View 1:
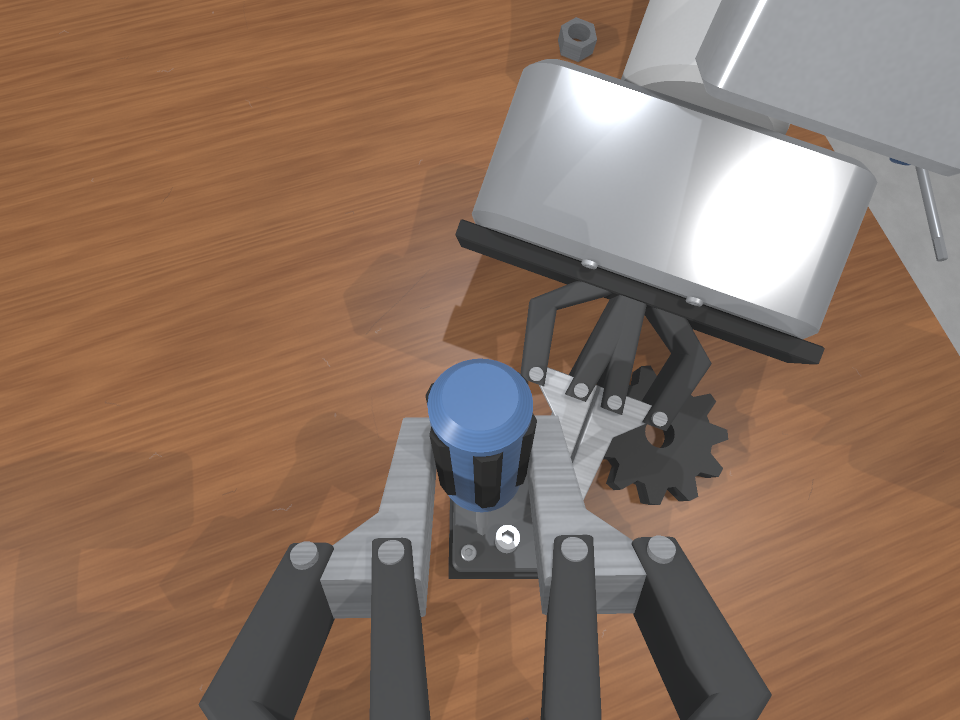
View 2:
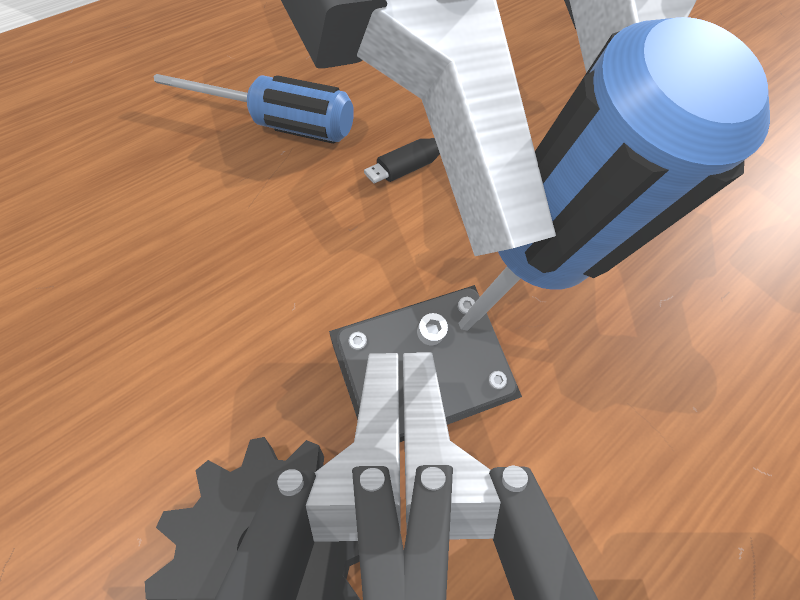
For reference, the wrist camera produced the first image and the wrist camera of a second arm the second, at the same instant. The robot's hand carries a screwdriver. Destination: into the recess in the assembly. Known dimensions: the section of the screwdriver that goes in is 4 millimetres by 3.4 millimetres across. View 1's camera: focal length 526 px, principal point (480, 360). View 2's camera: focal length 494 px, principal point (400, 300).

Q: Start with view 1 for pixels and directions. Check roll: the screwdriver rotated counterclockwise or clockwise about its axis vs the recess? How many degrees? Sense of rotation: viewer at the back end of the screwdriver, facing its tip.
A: counterclockwise, 0.2°

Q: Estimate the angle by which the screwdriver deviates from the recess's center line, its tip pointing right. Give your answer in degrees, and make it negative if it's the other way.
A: 3.7

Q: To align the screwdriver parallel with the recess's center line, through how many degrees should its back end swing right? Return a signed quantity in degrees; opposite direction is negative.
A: 3.7
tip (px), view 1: (482, 529)
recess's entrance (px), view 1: (508, 537)
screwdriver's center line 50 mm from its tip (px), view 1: (481, 479)
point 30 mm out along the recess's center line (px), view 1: (518, 511)
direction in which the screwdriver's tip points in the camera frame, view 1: [0.01, 0.54, 0.84]
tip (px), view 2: (464, 324)
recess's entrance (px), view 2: (433, 326)
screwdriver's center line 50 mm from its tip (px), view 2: (534, 250)
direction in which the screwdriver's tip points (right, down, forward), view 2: [-0.15, 0.34, 0.93]
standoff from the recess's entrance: 0 mm
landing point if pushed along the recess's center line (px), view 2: (464, 324)
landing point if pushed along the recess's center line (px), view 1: (482, 530)

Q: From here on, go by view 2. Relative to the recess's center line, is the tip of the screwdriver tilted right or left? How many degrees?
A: left, 3.7°

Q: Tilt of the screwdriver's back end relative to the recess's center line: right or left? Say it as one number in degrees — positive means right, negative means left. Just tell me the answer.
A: 3.7
